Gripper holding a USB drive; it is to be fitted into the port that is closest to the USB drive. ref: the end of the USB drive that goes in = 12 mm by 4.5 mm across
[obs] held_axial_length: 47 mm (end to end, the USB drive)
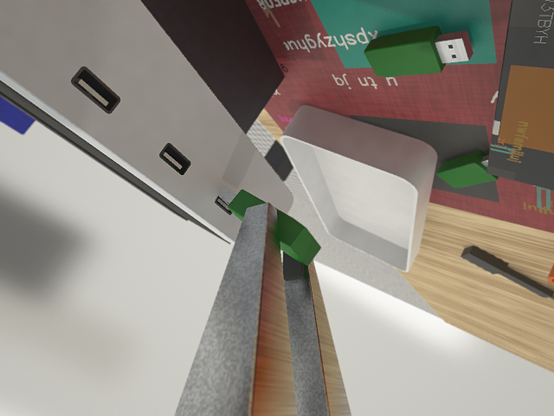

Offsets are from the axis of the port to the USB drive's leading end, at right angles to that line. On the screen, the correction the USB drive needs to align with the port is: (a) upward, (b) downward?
(b) downward
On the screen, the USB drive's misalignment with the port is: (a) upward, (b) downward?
(a) upward
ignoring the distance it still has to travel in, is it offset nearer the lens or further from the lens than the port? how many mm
nearer the lens, 3 mm
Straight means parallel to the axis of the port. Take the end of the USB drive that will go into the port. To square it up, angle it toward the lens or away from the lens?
Toward the lens
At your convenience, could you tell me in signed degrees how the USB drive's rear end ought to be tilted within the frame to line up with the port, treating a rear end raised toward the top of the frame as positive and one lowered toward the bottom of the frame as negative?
+5°
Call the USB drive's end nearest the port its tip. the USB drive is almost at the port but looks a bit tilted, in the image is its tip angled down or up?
its tip is angled up.
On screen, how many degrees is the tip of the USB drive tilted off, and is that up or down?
5°, up
